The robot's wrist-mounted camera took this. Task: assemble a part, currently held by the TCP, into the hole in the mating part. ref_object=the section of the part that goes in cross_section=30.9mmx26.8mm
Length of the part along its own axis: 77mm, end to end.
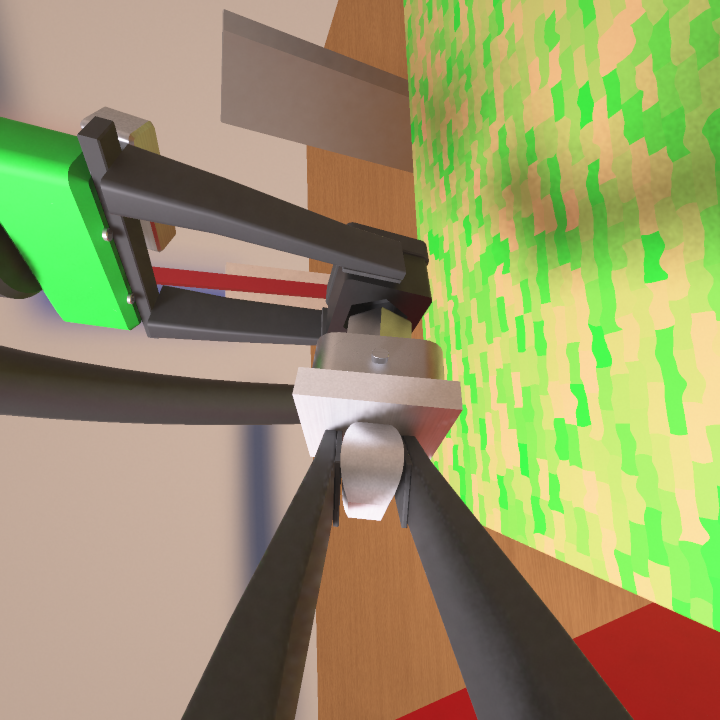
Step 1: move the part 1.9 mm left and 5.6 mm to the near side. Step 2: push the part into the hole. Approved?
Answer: Not yet. That move goes the wrong way. Swing the part's tail end 5° right, pivoting on its tip. Twist it 15° clockwise, as seen from its tail end. Move the part 1.9 mm left and 5.6 mm to the far side. Then push it straight in.
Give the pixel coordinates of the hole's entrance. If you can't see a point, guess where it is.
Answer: (374, 322)
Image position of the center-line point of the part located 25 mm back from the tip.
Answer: (375, 376)
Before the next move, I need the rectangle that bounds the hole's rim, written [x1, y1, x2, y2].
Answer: [344, 299, 406, 341]
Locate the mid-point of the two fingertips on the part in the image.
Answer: (367, 455)
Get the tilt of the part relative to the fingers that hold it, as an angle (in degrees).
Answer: 46°
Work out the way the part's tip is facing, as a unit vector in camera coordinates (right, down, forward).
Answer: [0.09, -0.83, 0.55]
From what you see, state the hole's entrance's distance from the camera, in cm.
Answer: 16.4 cm
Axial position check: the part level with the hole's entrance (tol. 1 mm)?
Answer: no
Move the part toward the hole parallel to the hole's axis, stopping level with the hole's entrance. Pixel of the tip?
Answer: (378, 313)
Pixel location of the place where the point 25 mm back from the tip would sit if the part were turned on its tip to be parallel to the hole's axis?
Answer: (380, 376)
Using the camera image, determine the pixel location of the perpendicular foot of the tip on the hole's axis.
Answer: (375, 337)
